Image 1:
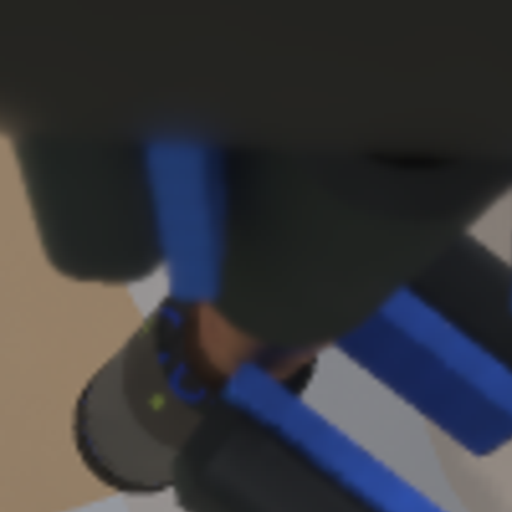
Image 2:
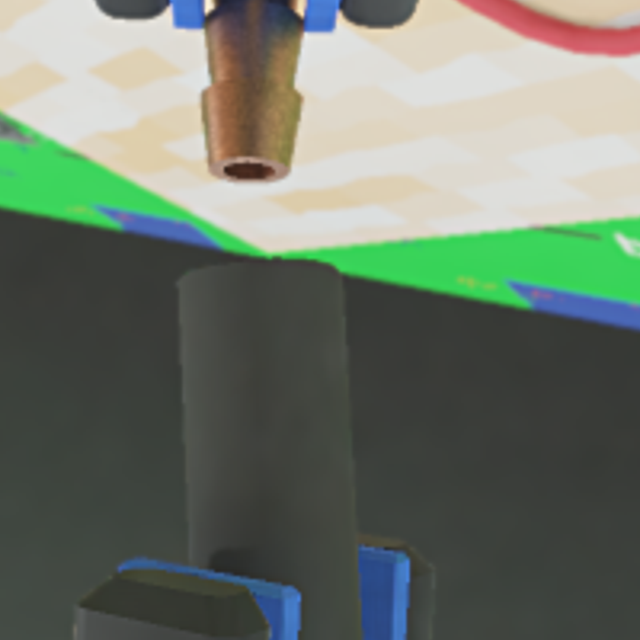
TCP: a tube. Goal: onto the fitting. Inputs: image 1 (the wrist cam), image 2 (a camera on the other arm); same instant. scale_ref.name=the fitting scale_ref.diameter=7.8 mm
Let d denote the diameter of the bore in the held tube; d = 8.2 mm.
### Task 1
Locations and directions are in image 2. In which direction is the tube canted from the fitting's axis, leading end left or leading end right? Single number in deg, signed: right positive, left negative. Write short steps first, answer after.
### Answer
Leading end at [260, 274]
20 mm back along its center line: [273, 545]
If it were straight, that would be at [251, 544]
The difference has a component of 21.9 px right
At about 13.89 px/mm, that's 21.9 / 13.89 = 1.6 mm
Its tail end leans asin(1.6 / 20) = 5° that way, so its leading end points left
=> -5
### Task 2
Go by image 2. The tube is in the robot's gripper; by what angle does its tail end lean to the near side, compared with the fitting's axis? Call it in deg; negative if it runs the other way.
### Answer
-3
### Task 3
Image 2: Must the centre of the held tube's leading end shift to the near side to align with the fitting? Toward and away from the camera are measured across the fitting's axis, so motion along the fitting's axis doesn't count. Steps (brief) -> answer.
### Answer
Image 2: leading end at [260, 274], fitting at [249, 171]
Image 1: leading end at [294, 237], fitting at [314, 275]
Let g be the gap along the axis, d the offset away from image 2's camera, and s the offset to the right in image 2
s ≈ 1.1 mm
In image 2 it looks 7.6 mm out along the axis: 0.94 g + 0.33 d = 7.6
In image 1 it looks -2.3 mm across the axis (down is positive): -0.98 d + 0.21 s = -2.3
Solving: g = 7.2 mm, d = 2.6 mm
=> Yes
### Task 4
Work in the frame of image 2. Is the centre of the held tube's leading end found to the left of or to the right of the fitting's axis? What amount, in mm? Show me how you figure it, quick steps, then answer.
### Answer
Leading end at [260, 274], fitting at [249, 171]
Gap along the axis ≈ 7.1 mm
Pushed straight on, it lands at [263, 183]
Its miss has a component of 14.3 px right
Scale that way ≈ 13.45 px/mm
Offset = 14.3 / 13.45 = 1.1 mm
=> Right, 1.1 mm
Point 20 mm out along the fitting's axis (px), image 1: [399, 201]
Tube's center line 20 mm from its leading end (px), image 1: [344, 164]
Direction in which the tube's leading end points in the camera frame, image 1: [-0.11, -0.09, 0.99]
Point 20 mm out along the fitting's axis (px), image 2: [240, 440]
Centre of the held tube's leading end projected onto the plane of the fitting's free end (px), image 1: [268, 261]
